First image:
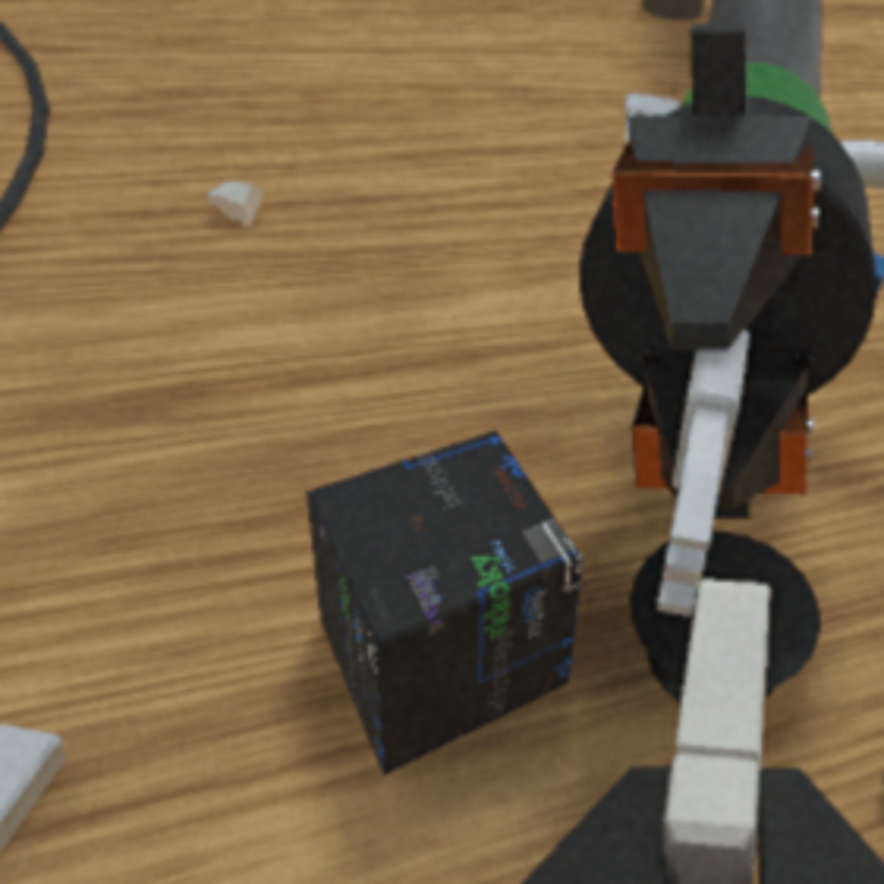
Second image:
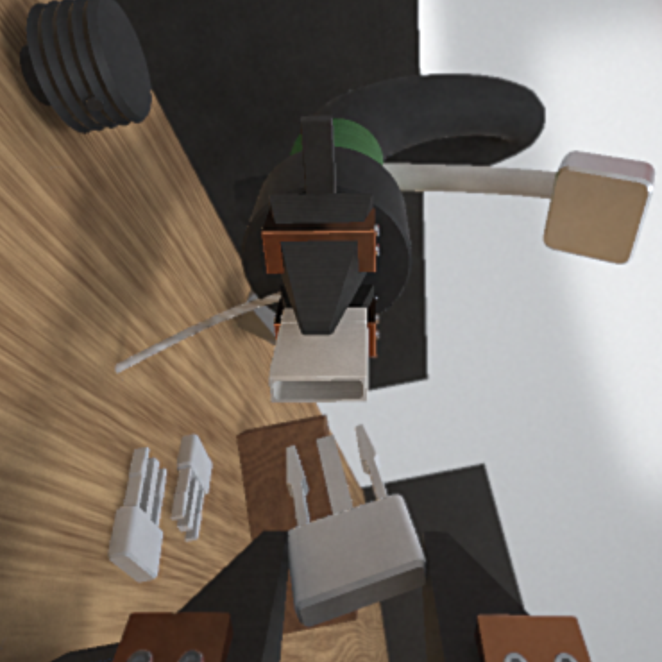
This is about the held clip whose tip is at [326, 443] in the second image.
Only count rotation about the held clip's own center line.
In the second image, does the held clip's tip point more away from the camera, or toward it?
Away
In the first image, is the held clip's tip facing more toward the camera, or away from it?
Toward
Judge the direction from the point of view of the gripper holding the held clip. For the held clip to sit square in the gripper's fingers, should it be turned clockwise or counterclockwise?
Clockwise
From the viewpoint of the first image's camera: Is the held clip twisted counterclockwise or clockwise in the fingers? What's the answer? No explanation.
Clockwise
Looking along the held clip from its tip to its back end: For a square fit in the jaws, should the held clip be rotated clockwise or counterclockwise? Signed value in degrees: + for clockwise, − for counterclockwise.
-11
